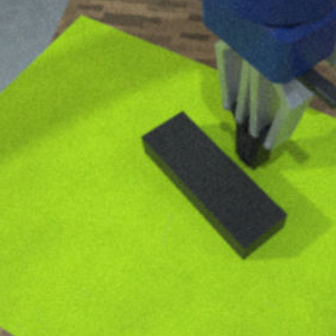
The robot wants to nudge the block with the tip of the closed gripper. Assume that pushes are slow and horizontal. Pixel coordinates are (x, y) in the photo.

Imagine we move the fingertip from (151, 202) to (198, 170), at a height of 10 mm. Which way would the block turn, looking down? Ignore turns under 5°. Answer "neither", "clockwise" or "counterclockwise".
clockwise
